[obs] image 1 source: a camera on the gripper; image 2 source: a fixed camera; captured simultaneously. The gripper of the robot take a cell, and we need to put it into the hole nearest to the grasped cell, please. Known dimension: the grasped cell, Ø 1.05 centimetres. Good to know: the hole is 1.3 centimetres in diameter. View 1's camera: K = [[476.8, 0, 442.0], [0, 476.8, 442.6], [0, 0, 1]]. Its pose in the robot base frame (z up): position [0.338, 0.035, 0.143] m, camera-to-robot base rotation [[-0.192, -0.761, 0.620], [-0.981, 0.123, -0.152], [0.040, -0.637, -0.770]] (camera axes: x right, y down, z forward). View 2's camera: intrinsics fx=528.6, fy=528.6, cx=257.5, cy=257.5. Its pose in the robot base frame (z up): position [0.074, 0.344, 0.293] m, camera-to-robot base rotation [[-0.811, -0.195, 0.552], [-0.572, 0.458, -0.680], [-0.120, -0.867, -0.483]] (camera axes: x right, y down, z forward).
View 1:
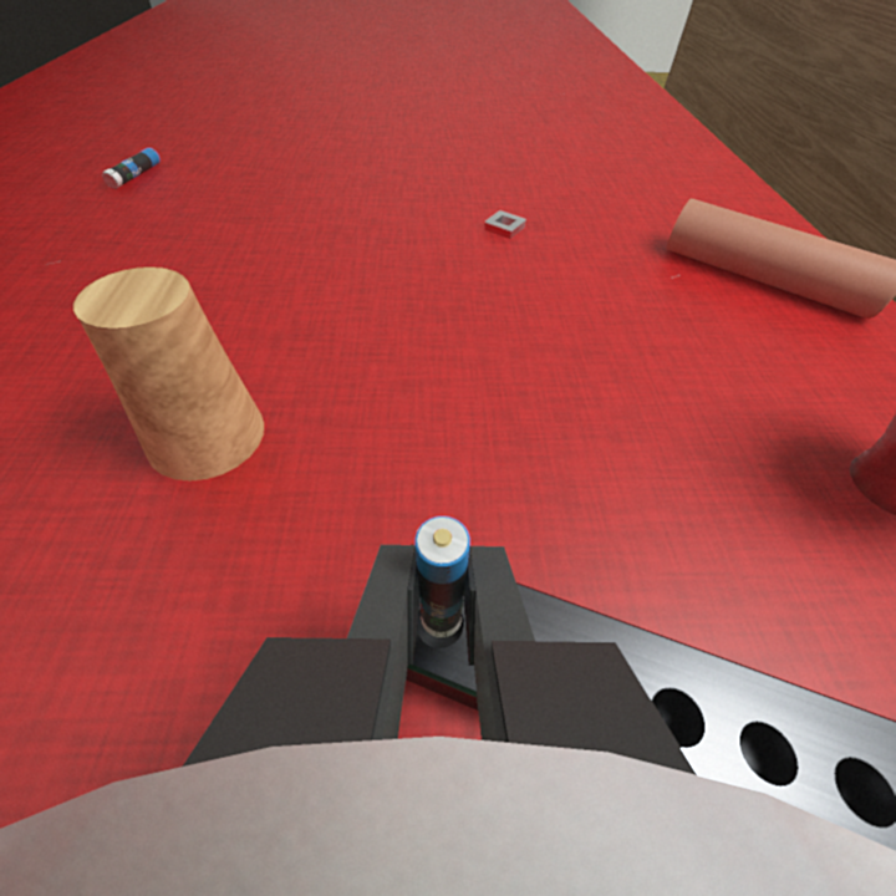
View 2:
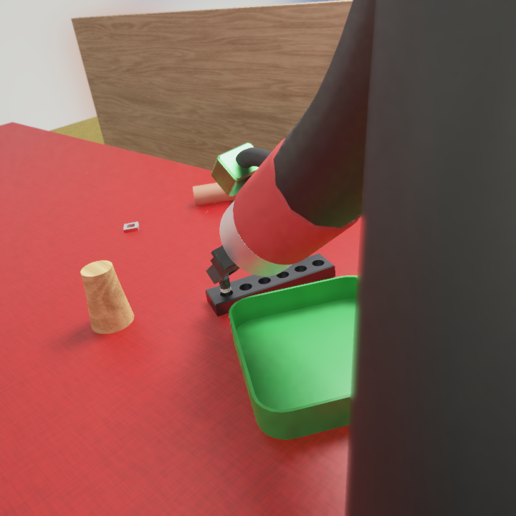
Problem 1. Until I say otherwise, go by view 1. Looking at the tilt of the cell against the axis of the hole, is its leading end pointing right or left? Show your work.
Leading end at (441, 617)
30 mm back along its center line: (442, 569)
If it were straight, that would be at (446, 567)
The difference has a component of 4.3 px left
At about 4.68 px/mm, that's 4.3 / 4.68 = 0.9 mm
Its tail end leans asin(0.9 / 30) = 2° that way, so its leading end points right
=> right
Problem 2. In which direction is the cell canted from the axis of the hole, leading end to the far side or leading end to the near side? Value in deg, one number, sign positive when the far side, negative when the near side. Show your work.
If it were straight, the cell would be seen about 20° from end-on
It's seen about 18° from end-on
Its tail end leans 20 - 18 = 2° to the near side, so its leading end points to the far side
=> 2
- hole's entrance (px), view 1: (439, 622)
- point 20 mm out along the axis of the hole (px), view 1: (442, 593)
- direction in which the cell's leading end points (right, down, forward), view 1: [-0.01, 0.62, 0.78]
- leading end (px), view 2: (226, 290)
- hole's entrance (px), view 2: (226, 293)
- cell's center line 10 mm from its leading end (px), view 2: (224, 281)
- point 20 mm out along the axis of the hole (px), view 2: (223, 276)
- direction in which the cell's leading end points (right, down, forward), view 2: [0.13, 0.85, 0.51]
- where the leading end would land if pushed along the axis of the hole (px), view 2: (226, 293)
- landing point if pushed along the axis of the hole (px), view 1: (440, 621)
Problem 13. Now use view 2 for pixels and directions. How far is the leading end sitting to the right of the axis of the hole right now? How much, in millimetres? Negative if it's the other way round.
0.1
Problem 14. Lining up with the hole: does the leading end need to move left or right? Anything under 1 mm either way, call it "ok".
ok
